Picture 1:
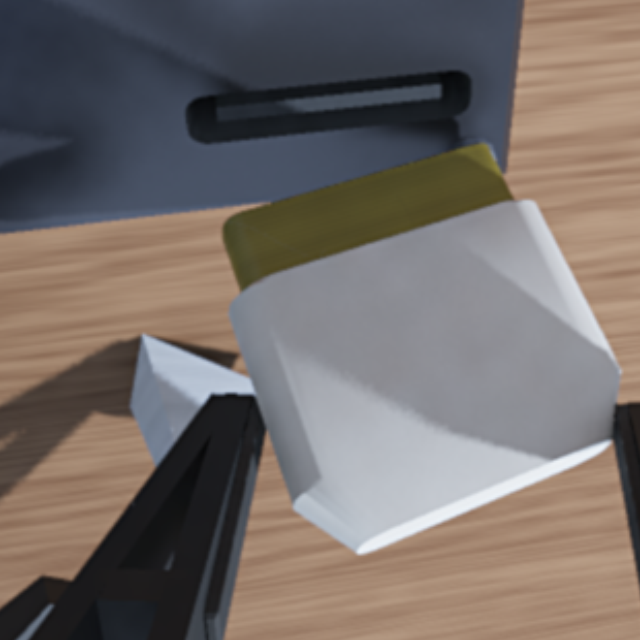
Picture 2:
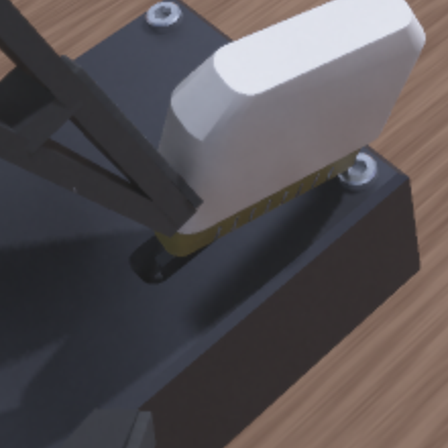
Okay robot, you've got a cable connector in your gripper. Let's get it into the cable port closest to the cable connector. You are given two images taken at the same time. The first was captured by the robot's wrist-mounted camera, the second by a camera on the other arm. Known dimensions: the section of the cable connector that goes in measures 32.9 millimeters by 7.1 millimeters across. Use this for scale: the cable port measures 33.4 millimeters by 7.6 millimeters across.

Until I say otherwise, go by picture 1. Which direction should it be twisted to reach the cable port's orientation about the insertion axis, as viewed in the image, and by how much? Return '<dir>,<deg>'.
counterclockwise,4

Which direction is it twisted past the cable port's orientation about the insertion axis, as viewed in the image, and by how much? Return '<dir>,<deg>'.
clockwise,4

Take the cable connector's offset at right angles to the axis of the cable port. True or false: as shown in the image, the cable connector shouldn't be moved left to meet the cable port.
False

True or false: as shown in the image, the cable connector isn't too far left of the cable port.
True

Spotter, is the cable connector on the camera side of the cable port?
No

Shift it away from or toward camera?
Toward

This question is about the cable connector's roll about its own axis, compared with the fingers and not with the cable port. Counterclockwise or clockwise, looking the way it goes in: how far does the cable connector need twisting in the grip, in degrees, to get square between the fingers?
counterclockwise, 12 degrees

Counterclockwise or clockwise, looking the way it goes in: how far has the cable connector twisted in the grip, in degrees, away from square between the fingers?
clockwise, 12 degrees

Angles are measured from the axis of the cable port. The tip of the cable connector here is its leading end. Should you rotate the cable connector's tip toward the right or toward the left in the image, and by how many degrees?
Toward the right, 11°

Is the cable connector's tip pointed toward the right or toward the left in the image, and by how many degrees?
Toward the left, 11°

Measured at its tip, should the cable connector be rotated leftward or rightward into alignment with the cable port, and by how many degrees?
Rightward, 11°

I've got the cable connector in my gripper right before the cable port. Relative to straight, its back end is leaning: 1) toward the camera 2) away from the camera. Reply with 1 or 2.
2

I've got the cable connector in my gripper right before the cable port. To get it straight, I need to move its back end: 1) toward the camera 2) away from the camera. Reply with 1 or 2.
1

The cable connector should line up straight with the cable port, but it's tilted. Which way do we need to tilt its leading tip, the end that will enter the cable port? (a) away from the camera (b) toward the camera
a
